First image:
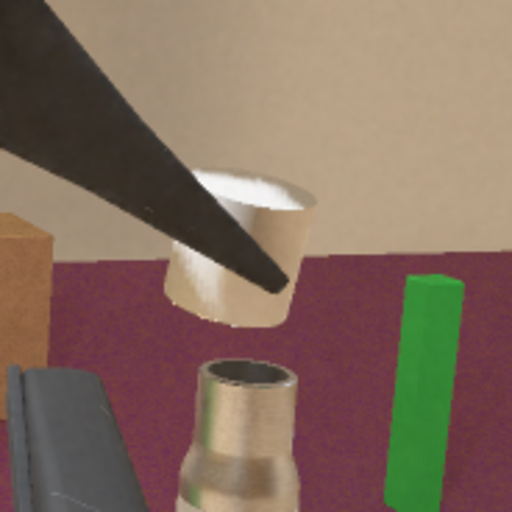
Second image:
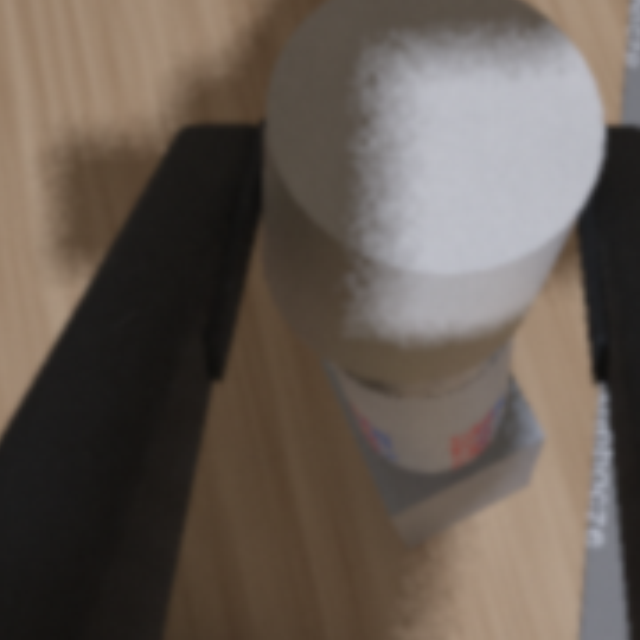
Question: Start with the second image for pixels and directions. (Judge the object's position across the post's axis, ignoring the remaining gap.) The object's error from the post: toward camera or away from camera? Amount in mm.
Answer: Toward camera, 5.6 mm.
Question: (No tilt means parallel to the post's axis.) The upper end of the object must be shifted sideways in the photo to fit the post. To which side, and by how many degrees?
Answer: Left, 9.4°
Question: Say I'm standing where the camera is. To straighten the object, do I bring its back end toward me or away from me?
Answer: Toward
